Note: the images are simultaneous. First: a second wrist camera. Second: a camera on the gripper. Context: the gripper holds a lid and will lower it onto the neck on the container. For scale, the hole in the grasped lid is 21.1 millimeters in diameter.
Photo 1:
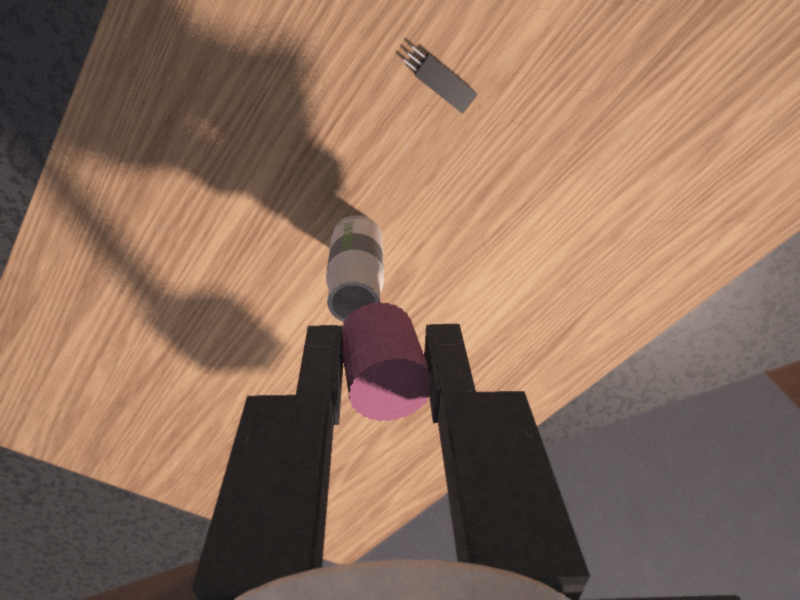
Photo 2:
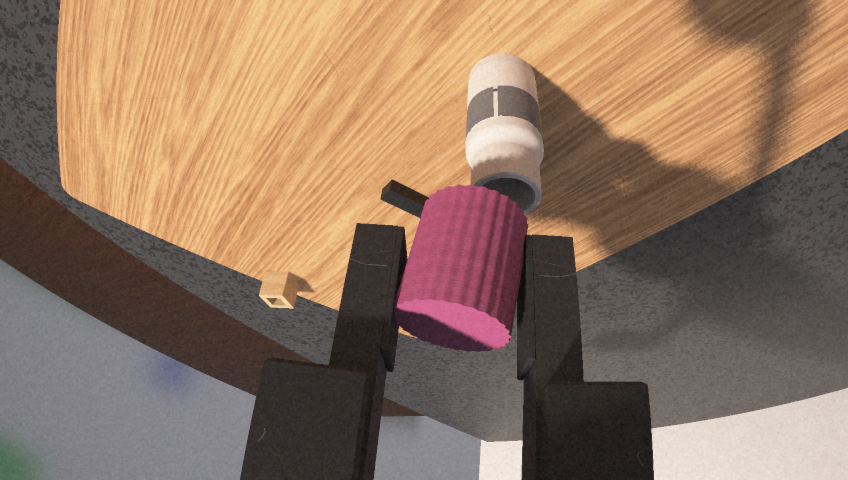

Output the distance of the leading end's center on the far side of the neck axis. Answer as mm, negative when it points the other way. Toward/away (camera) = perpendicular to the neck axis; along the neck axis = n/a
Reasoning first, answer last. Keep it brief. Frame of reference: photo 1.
Photo 1: leading end at [376, 332], neck at [353, 303]
Photo 2: leading end at [475, 219], neck at [505, 197]
Let g be the gap along the axis, d the offset away from photo 1's camera, and s the offset to the right in photo 1
s ≈ 8.4 mm
In photo 1 it looks 9.7 mm out along the axis: 0.57 g + 0.82 d - 0.03 s = 9.7
In photo 2 it looks 5.4 mm out along the axis: 0.78 g - 0.62 d - 0.11 s = 5.4
Solving: g = 11.4 mm, d = 4.2 mm
Final answer: +4.2

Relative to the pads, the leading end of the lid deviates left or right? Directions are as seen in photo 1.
Left

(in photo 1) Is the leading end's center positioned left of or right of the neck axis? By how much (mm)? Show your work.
Leading end at [376, 332], neck at [353, 303]
Gap along the axis ≈ 11.4 mm
Pushed straight on, it lands at [376, 313]
Its miss has a component of 22.9 px right
Scale that way ≈ 2.73 px/mm
Offset = 22.9 / 2.73 = 8.4 mm
Final answer: 8.4 mm right

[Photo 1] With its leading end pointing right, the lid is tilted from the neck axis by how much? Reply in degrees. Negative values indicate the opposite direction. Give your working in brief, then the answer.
Leading end at [376, 332]
20 mm back along its center line: [386, 371]
If it were straight, that would be at [377, 372]
The difference has a component of 9.4 px right
At about 3.16 px/mm, that's 9.4 / 3.16 = 3.0 mm
Its rear end leans asin(3.0 / 20) = 9° that way, so its leading end points left
Final answer: -9

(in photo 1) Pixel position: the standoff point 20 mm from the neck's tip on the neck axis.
[351, 338]

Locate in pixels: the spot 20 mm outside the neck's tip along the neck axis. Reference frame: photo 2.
[506, 261]

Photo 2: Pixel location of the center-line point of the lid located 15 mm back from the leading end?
[463, 272]

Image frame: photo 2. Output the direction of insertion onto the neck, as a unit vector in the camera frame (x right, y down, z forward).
[0.08, -0.83, 0.55]

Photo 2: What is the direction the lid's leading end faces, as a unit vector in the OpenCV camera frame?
[0.23, -0.81, 0.53]

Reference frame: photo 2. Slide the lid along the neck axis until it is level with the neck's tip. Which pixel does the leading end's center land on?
[476, 184]
